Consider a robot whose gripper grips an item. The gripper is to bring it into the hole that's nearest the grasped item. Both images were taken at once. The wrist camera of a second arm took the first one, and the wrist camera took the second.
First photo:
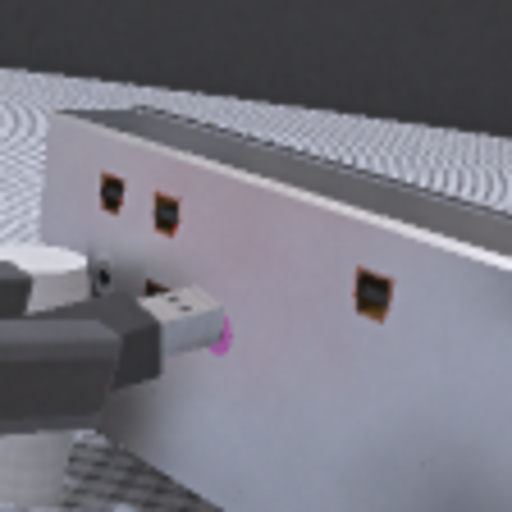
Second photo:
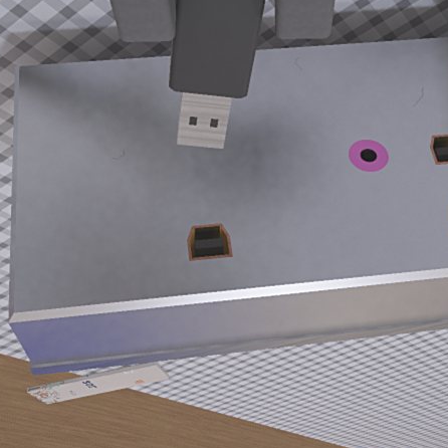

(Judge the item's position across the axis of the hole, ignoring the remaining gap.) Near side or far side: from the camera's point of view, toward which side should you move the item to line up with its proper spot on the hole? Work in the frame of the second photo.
Far side

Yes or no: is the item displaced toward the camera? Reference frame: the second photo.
Yes

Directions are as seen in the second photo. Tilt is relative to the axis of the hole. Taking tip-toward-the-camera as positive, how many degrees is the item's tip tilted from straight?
10 degrees

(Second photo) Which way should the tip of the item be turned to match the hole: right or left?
Right

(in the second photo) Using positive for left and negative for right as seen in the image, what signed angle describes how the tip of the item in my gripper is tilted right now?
7°

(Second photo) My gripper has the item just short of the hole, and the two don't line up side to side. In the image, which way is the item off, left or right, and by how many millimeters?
Left, 1.4 mm

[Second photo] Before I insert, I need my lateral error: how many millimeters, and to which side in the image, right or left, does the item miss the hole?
1.4 mm, left

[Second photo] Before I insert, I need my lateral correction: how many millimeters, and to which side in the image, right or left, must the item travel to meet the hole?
1.4 mm, right

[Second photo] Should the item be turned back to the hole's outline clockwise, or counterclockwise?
counterclockwise

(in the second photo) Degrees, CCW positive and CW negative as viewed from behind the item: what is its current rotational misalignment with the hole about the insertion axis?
-7°

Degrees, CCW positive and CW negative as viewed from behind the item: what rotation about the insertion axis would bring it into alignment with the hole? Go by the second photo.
7°
